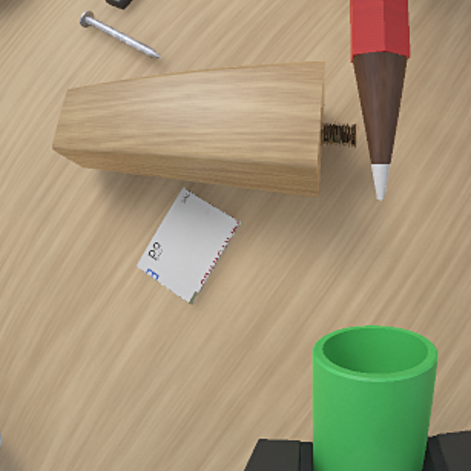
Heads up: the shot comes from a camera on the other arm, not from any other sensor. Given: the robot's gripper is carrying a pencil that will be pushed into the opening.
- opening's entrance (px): (375, 348)
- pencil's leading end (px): (380, 199)
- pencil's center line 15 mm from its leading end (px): (380, 107)
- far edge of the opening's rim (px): (376, 328)
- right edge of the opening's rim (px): (428, 349)
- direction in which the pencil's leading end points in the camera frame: [0.00, 1.00, 0.10]
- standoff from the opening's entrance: 25.2 mm
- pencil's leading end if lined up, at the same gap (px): (380, 200)
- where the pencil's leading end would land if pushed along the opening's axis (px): (375, 343)
